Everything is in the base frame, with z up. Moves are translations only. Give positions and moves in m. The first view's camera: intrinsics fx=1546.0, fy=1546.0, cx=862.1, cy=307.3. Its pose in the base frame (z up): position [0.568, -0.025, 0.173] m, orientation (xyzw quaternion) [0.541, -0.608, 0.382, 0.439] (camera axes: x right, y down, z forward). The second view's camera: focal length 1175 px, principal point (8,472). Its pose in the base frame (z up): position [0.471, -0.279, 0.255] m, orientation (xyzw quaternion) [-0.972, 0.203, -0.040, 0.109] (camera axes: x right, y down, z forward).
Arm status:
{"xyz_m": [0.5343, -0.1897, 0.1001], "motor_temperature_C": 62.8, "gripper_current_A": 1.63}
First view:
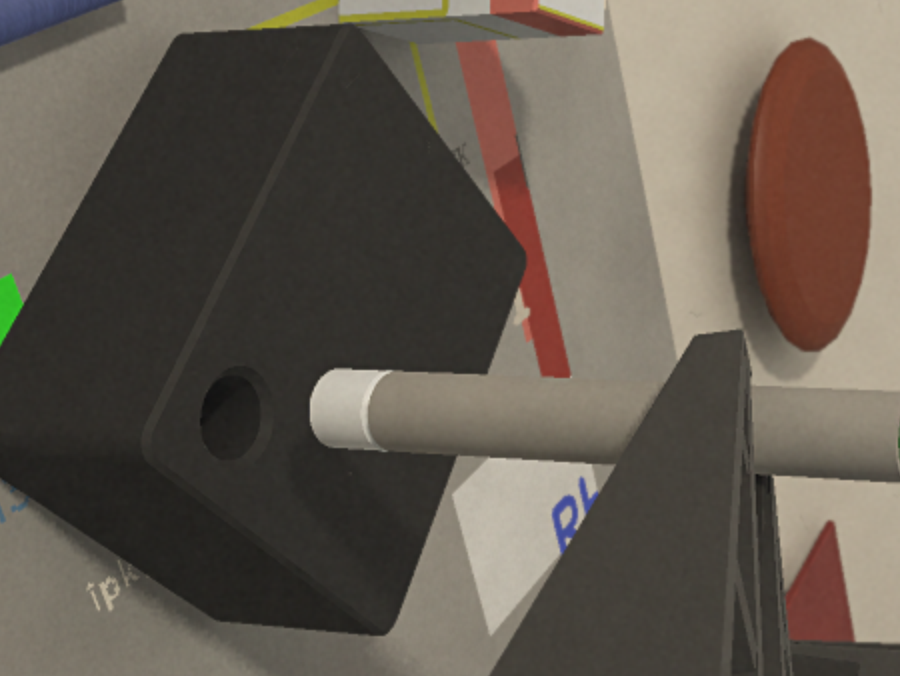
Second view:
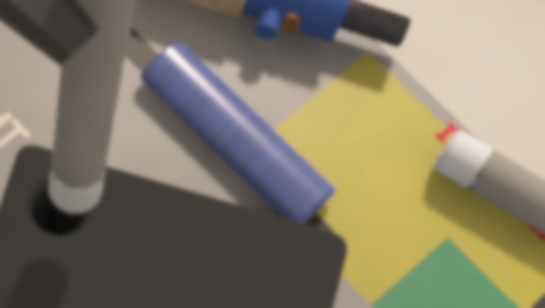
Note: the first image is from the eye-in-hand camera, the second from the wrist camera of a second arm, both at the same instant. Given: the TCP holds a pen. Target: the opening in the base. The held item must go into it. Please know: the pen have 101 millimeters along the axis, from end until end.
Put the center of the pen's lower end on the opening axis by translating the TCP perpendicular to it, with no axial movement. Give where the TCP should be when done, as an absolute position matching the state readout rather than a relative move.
[0.5332, -0.1865, 0.1001]
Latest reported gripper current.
1.63 A
